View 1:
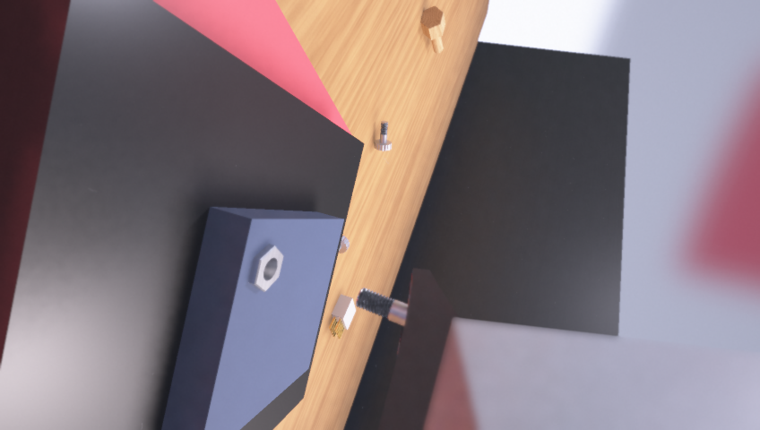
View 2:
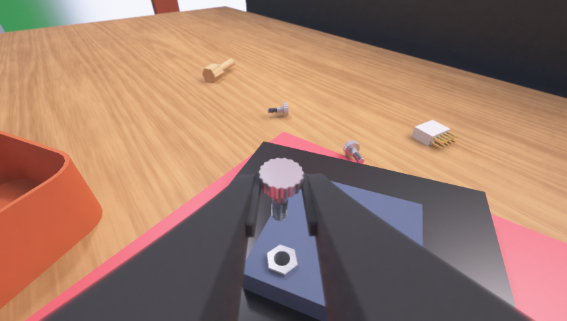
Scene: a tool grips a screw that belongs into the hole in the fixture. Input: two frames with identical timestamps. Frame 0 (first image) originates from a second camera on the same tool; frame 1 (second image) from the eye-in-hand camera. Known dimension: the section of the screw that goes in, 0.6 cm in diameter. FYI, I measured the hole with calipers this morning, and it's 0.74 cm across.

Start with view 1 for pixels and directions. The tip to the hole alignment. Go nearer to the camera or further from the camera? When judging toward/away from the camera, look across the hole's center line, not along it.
further
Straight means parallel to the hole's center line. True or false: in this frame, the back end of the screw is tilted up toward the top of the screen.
False
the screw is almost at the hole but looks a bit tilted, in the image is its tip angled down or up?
its tip is angled up.
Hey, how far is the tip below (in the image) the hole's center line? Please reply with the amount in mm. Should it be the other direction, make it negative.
-0.4
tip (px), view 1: (359, 296)
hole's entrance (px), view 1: (270, 269)
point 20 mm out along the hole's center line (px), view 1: (328, 288)
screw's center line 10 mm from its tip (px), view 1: (392, 309)
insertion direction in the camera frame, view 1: [-0.94, -0.24, 0.26]
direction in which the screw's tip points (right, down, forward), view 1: [-0.92, -0.29, 0.27]
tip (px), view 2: (279, 214)
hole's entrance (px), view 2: (281, 258)
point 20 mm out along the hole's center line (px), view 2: (281, 230)
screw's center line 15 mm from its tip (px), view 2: (280, 187)
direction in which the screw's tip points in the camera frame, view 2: [-0.04, 0.76, 0.65]
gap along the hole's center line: 30.1 mm
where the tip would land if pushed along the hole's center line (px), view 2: (280, 259)
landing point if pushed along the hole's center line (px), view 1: (269, 267)
